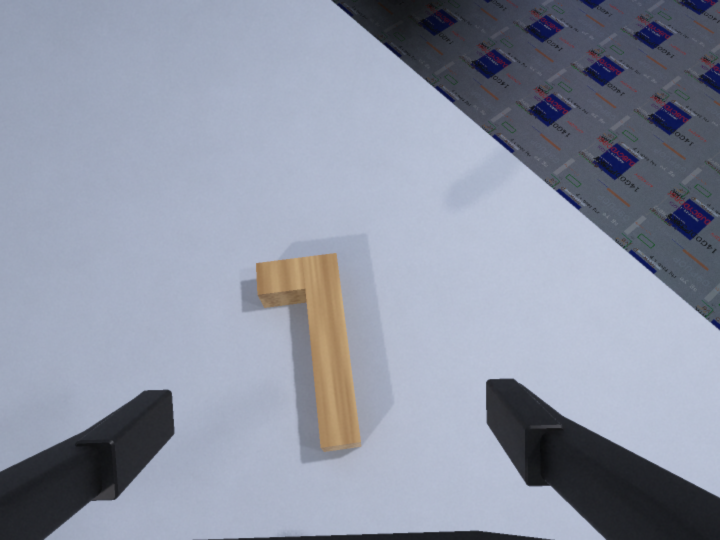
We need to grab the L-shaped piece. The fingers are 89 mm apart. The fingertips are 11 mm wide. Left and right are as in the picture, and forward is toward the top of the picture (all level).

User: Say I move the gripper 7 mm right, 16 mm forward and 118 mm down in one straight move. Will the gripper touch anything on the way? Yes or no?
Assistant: No
